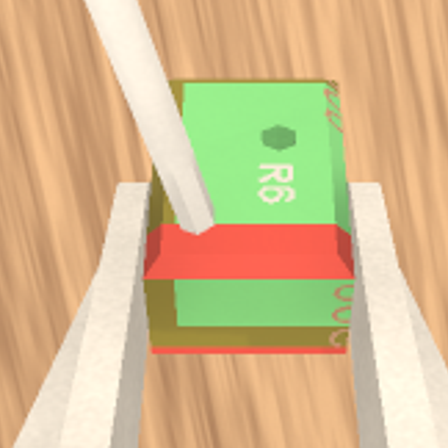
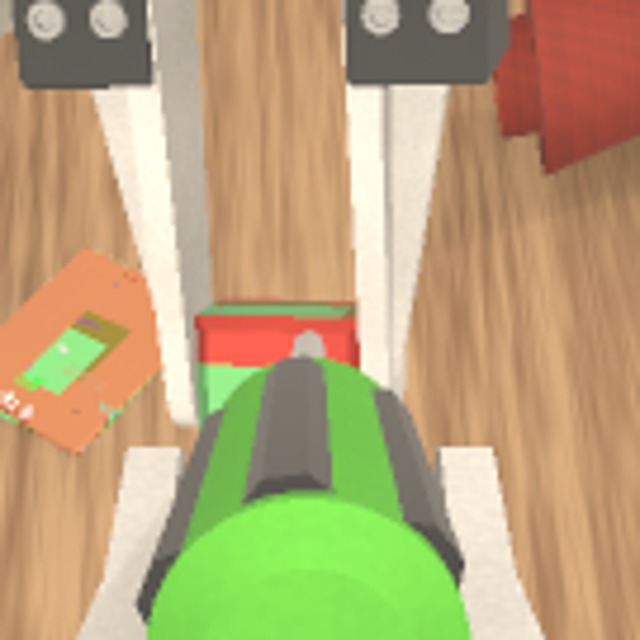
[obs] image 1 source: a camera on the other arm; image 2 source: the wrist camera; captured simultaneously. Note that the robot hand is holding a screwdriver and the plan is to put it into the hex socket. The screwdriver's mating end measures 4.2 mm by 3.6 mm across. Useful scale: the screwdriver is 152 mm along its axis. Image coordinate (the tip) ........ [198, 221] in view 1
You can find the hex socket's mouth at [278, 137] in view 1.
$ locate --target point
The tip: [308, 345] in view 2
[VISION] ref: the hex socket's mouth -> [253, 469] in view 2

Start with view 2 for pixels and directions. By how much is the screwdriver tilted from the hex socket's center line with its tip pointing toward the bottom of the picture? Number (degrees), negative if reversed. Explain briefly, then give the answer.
Tip at [308, 345]
50 mm back along its center line: [308, 397]
If it were straight, that would be at [209, 428]
The difference has a component of 32.3 px toward the top of the picture
At about 9.29 px/mm, that's 32.3 / 9.29 = 3.5 mm
Its rear end leans asin(3.5 / 50) = 4° that way, so its tip points toward the bottom of the picture
=> +4
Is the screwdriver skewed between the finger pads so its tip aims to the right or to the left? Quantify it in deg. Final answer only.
0 degrees
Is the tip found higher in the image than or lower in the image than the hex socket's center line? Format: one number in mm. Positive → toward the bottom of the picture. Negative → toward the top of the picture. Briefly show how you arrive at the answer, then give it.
Tip at [308, 345], hex socket at [253, 469]
Gap along the axis ≈ 4.6 mm
Pushed straight in, it lands at [316, 339]
Its miss has a component of 132.6 px toward the top of the picture
Scale that way ≈ 7.22 px/mm
Offset = 132.6 / 7.22 = 18.4 mm
=> -18.4
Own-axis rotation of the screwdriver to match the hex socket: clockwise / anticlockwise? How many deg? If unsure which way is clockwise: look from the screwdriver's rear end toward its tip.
Unclear from this view: probably between 7 degrees clockwise and 21 degrees anticlockwise. I'd look again from closer, or from another side.
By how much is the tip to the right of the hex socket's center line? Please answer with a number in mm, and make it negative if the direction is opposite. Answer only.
+8.8
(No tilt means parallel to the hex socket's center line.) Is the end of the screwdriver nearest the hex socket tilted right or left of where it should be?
left
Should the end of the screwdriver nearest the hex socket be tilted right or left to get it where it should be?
right
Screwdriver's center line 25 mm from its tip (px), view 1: [130, 49]
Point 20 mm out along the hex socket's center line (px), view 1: [282, 1]
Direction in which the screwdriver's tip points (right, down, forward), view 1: [0.21, 0.60, 0.78]
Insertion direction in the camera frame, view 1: [0.00, 0.66, 0.75]
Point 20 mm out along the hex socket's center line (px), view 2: [215, 506]
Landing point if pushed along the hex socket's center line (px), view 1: [200, 249]
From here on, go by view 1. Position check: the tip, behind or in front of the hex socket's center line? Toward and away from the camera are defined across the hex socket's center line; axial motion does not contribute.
In front
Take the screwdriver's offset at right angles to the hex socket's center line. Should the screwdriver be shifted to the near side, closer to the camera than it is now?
No
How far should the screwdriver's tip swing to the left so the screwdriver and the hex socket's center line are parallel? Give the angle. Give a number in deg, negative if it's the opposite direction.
+12
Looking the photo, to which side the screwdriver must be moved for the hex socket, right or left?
Right
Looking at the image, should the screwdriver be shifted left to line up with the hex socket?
No
